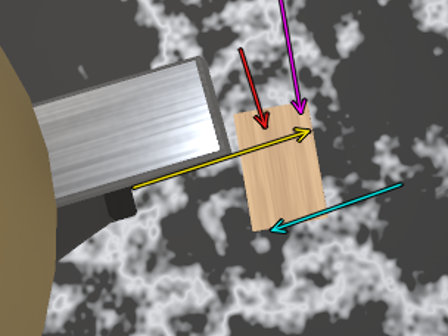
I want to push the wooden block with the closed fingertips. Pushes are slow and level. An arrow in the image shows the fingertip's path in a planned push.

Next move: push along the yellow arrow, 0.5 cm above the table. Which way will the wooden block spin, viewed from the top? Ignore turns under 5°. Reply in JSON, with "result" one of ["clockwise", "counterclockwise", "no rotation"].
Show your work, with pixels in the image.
The push goes from (133, 187) to (308, 131).
In the image, it goes mostly right.
The center of mass is at (282, 166).
The push's line passes above the center of mass.
Pushing right, above the center of mass, turns it clockwise.
Answer: {"result": "clockwise"}
